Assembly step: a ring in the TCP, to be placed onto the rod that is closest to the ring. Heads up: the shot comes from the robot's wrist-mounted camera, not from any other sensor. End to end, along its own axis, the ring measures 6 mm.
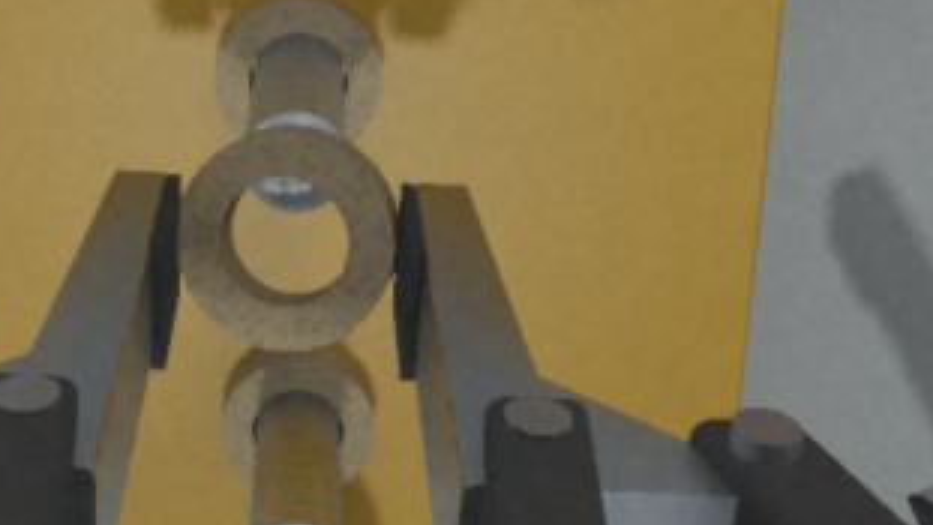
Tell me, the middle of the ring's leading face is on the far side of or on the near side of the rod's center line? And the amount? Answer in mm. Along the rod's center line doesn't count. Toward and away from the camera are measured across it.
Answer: Far side, 3.1 mm
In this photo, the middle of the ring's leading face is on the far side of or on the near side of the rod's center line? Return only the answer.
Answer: Far side
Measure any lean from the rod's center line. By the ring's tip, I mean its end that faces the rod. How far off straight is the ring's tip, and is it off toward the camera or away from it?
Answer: 11°, away from the camera
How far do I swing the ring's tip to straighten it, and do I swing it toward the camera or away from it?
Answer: 11°, toward the camera
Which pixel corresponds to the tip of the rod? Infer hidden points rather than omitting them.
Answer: (295, 167)
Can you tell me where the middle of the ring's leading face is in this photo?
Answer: (293, 231)
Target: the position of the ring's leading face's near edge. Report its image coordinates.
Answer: (301, 124)
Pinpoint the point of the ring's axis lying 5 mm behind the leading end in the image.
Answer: (283, 241)
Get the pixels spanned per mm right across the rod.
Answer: 9.6
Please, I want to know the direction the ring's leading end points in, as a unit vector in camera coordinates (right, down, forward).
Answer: [0.20, -0.12, 0.97]
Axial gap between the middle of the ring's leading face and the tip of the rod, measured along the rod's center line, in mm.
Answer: 10.0 mm
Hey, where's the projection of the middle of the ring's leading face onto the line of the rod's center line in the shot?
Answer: (294, 201)
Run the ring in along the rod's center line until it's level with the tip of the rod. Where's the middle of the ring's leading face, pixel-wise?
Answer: (295, 194)
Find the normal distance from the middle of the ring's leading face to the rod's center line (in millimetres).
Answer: 3.1 mm
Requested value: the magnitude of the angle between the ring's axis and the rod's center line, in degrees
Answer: 15 degrees
